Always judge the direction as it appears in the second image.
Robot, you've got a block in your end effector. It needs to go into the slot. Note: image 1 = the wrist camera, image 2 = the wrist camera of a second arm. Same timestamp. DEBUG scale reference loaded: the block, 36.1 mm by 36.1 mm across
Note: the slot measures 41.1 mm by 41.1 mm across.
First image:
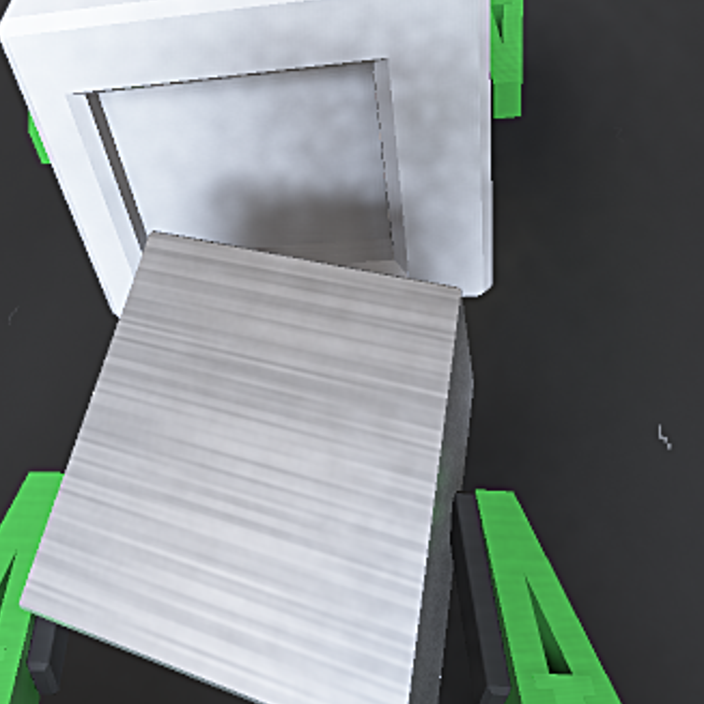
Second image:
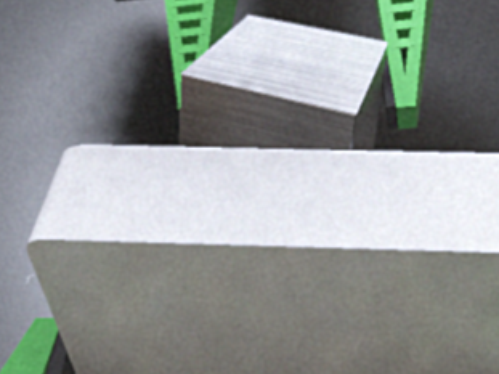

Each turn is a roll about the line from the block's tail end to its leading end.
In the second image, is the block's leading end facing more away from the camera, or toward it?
toward
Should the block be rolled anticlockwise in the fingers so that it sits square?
yes
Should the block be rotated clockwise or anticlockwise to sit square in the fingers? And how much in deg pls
13 deg anticlockwise
